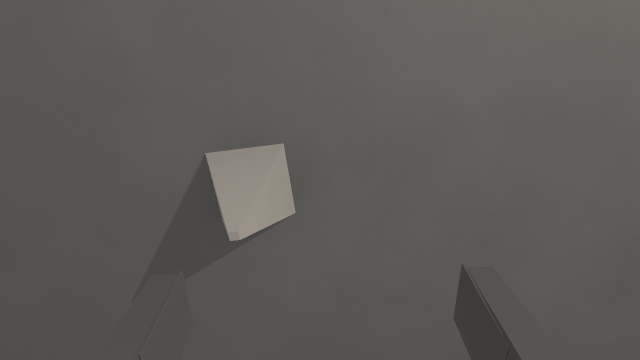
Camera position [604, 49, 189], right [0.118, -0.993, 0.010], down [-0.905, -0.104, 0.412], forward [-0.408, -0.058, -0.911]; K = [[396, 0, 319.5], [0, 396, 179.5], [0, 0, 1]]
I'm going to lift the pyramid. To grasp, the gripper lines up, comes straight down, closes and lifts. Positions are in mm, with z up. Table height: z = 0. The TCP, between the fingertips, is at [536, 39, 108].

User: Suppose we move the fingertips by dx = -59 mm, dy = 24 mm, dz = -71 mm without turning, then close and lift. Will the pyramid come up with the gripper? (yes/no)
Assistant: no
